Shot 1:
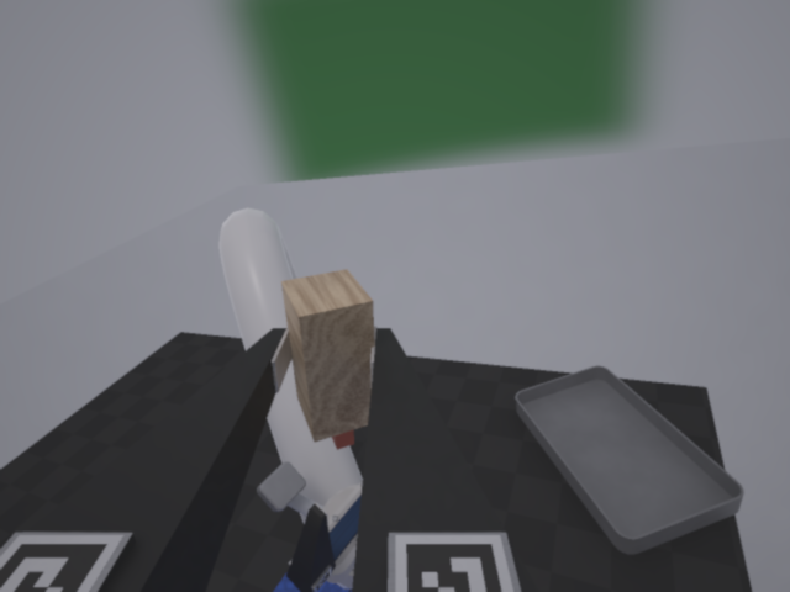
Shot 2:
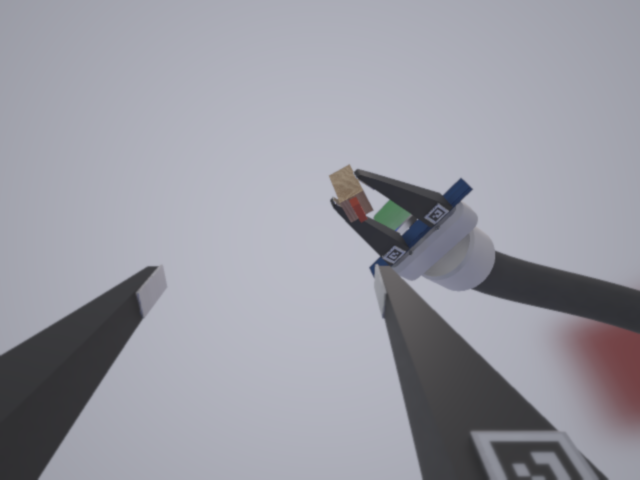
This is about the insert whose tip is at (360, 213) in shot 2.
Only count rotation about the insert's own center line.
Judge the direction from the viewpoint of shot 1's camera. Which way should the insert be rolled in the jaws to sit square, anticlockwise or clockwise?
Clockwise
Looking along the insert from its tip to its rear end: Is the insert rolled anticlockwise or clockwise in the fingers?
Clockwise
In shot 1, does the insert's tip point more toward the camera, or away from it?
Away
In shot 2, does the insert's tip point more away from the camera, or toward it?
Toward
